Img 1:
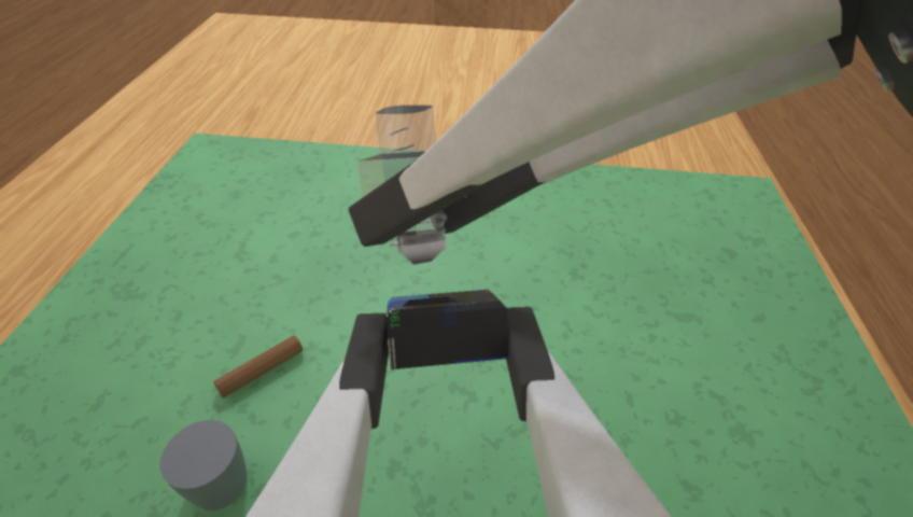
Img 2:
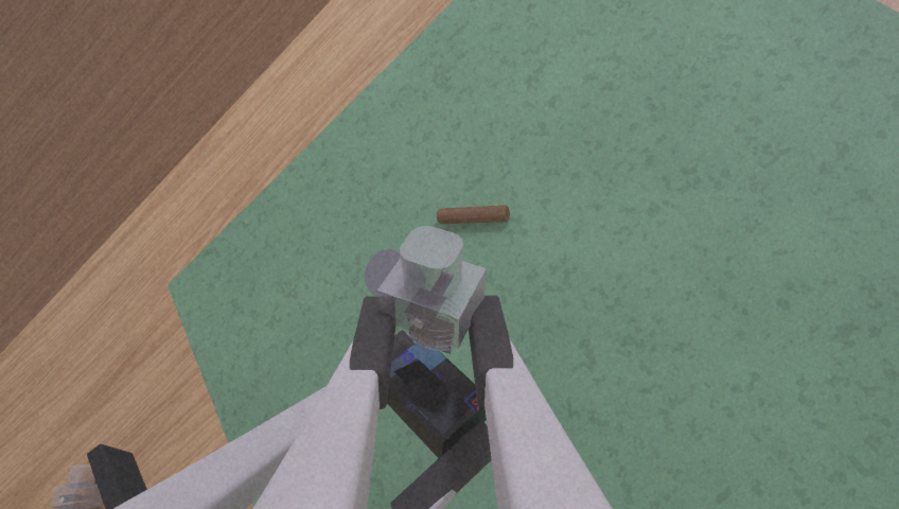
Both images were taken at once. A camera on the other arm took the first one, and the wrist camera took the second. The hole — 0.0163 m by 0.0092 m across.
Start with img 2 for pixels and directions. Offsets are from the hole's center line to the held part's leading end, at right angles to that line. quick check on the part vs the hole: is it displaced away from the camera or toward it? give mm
away from the camera, 6.6 mm
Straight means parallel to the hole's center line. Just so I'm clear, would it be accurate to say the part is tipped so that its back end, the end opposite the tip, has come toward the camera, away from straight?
No
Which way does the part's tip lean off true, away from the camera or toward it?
Toward
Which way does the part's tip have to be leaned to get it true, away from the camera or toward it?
Away
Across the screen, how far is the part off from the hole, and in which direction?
5.0 mm to the right
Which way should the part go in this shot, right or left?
It should go left.
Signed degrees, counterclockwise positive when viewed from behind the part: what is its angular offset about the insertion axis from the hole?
+22.3
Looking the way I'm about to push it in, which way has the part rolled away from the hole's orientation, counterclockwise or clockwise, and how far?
Counterclockwise, 22.3°.
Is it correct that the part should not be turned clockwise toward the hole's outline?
No
